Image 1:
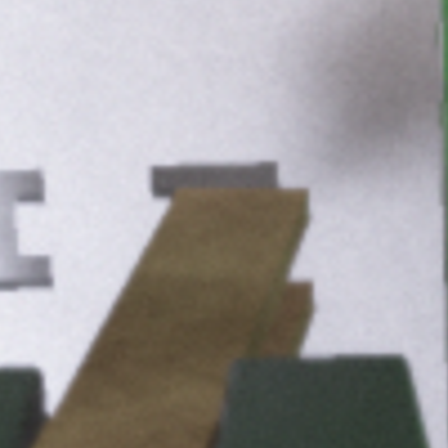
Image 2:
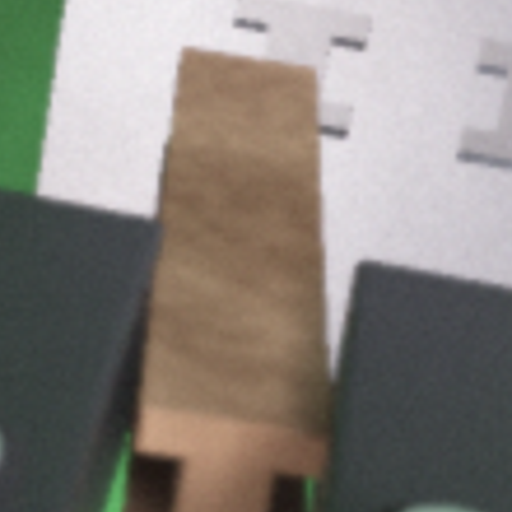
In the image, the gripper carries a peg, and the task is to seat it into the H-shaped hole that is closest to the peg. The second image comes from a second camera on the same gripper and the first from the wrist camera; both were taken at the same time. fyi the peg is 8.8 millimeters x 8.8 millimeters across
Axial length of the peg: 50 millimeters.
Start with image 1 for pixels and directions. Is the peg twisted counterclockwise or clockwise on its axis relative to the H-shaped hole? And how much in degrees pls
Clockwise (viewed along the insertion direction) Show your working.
Across its leading end, its midline runs from (182, 249) to (312, 249)
Matched to the H-shaped hole, that would run from (182, 249) to (312, 249)
So it's rolled about 0°
Answer: 0°
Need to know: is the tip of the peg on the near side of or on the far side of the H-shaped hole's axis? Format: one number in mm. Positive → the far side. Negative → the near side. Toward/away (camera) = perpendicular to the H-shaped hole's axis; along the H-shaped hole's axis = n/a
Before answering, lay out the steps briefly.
Image 1: leading end at (247, 249), H-shaped hole at (217, 224)
Image 2: leading end at (237, 118), H-shaped hole at (293, 66)
Let g be the gap along the axis, d the offset away from image 1's camera, and s the offset to the right in image 1
s ≈ 2.5 mm
In image 1 it looks 1.0 mm out along the axis: 0.34 g + 0.94 d - 0.02 s = 1.0
In image 2 it looks 3.8 mm out along the axis: 0.33 g - 0.88 d - 0.34 s = 3.8
Solving: g = 8.7 mm, d = -2.0 mm
Answer: -2.0
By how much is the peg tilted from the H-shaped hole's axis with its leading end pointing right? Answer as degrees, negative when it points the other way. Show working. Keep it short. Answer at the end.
Leading end at (247, 249)
30 mm back along its center line: (166, 433)
If it were straight, that would be at (197, 433)
The difference has a component of 29.3 px left
At about 18.25 px/mm, that's 29.3 / 18.25 = 1.6 mm
Its back end leans asin(1.6 / 30) = 3° that way, so its leading end points right
Answer: 3
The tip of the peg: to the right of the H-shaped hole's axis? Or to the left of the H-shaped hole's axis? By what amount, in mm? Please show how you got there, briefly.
Leading end at (247, 249), H-shaped hole at (217, 224)
Gap along the axis ≈ 8.7 mm
Pushed straight in, it lands at (258, 207)
Its miss has a component of 35.1 px right
Scale that way ≈ 14.25 px/mm
Offset = 35.1 / 14.25 = 2.5 mm
Answer: 2.5 mm right
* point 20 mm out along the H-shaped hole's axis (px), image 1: (183, 329)
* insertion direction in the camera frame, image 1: [0.01, -0.39, 0.92]
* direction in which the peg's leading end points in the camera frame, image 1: [0.07, -0.39, 0.92]
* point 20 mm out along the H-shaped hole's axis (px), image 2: (277, 174)
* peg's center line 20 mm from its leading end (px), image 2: (232, 243)
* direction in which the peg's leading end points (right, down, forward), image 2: [-0.11, -0.41, 0.91]
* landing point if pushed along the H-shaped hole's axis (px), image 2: (246, 74)
